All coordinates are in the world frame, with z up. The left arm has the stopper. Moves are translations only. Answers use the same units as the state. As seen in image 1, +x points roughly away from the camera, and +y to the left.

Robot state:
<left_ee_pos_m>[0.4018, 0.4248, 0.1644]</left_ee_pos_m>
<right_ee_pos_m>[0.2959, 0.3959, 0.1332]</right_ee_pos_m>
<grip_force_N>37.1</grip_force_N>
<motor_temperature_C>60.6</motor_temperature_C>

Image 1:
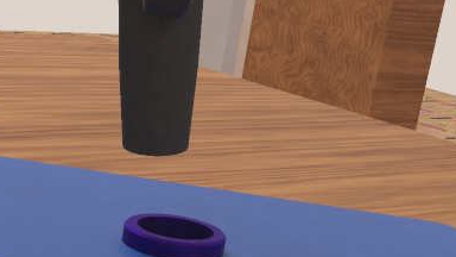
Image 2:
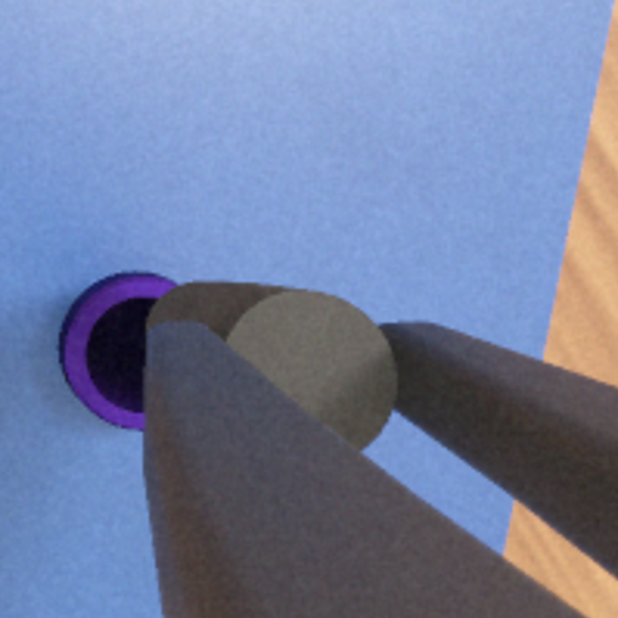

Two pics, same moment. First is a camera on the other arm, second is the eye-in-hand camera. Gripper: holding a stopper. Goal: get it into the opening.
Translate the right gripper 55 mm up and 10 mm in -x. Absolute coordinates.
[0.2859, 0.3959, 0.1882]
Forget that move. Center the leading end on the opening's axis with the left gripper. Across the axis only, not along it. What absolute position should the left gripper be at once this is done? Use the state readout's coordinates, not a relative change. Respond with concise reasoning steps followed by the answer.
Now at [0.4018, 0.4248, 0.1644]
Move by [-0.0009, -0.0051, 0.0000]
x: 0.4018 - 0.0009 = 0.4009
y: 0.4248 - 0.0051 = 0.4197
z: 0.1644 + 0.0000 = 0.1644
Final answer: [0.4009, 0.4197, 0.1644]
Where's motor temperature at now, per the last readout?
60.6 C
